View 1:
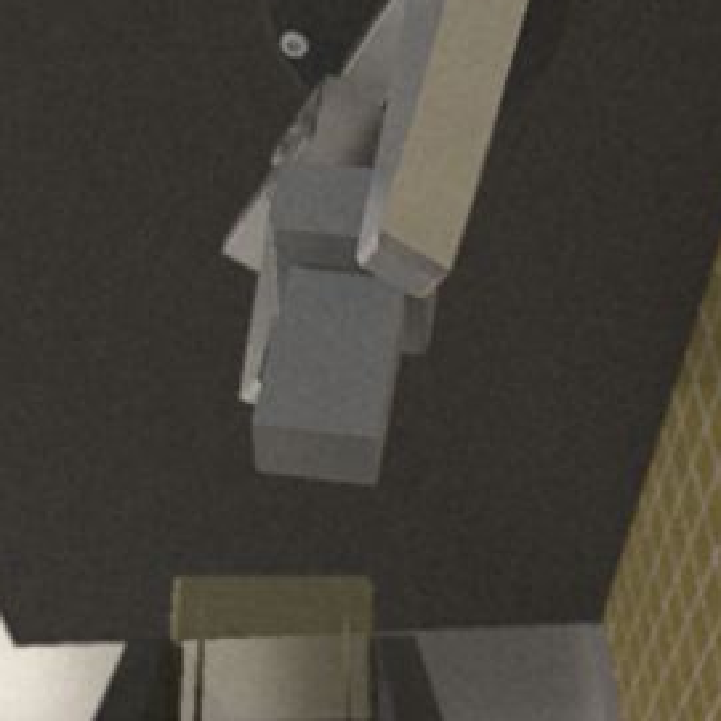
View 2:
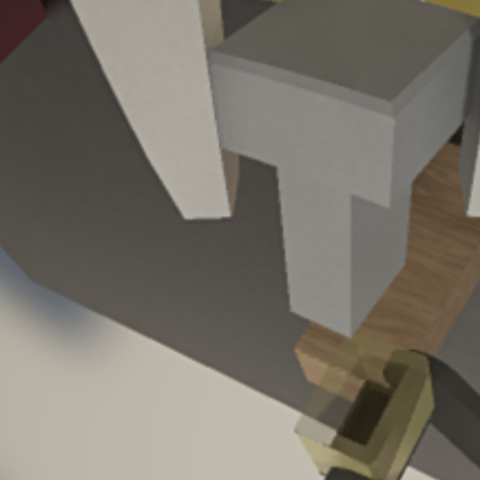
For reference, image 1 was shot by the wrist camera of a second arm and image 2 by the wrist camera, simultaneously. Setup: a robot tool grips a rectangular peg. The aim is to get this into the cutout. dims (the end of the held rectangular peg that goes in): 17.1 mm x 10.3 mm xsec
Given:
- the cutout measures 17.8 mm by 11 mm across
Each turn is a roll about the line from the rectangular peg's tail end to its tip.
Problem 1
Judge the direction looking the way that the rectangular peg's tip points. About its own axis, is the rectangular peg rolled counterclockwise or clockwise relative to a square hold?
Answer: clockwise
